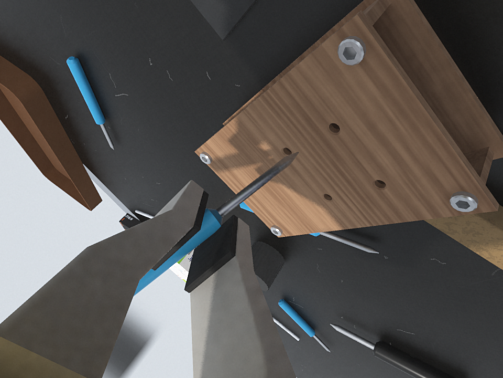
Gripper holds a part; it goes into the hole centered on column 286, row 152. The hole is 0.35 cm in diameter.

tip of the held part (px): (298, 152)
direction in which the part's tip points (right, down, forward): [0.77, -0.60, 0.21]
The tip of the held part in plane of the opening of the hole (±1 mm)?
no
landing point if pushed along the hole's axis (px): (305, 143)
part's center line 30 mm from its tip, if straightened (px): (247, 220)
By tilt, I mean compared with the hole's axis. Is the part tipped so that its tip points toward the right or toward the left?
Its tip points toward the right.
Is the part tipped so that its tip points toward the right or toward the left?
Its tip points toward the right.
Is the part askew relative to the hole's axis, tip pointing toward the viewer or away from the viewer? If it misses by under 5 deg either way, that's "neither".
toward
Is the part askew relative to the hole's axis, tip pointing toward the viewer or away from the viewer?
toward
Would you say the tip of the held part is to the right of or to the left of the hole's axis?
right
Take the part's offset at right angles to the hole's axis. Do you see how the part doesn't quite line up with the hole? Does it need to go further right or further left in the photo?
It needs to go further left.
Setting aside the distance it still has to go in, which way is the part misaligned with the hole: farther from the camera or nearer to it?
Nearer
